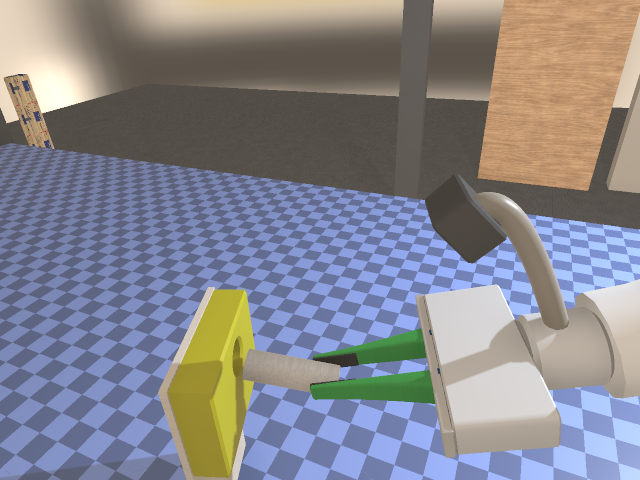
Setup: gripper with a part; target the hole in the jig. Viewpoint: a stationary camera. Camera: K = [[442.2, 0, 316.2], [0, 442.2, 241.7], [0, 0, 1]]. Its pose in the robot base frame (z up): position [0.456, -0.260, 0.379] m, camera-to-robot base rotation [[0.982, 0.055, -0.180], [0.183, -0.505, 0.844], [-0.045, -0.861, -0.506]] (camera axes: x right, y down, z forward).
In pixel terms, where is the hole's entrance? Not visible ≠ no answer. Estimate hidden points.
(238, 356)

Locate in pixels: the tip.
(246, 364)

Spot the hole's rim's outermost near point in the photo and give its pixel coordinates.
(233, 356)

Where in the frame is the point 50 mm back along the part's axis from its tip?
(318, 377)

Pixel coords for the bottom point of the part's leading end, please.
(243, 379)

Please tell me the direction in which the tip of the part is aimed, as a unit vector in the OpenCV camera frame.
[-0.98, -0.17, 0.05]

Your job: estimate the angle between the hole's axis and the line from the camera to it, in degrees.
75 degrees

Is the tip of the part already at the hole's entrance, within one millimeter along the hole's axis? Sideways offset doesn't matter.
no

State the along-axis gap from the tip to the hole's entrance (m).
0.0053 m

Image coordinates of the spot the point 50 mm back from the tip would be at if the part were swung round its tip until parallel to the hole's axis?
(318, 365)

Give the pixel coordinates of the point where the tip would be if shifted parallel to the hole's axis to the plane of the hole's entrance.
(239, 363)

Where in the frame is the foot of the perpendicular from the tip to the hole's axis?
(245, 356)

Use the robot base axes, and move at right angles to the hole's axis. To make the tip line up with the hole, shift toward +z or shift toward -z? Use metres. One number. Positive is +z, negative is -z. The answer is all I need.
+0.0068

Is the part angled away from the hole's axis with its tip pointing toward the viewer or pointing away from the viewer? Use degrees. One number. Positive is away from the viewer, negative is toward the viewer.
-4

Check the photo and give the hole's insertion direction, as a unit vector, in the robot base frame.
[-0.99, -0.11, 0.00]

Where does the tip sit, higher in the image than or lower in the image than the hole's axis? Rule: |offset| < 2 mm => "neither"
lower

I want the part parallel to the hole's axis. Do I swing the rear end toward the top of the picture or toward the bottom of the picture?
up

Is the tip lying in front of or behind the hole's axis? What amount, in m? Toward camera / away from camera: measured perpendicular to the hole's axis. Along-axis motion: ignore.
Hard to tell from this view: somewhere between 0.0050 m in front and 0.0070 m behind. I'd look again from closer, or from another side.

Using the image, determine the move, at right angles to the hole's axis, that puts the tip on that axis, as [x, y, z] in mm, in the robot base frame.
[0.0, 0.3, 6.8]
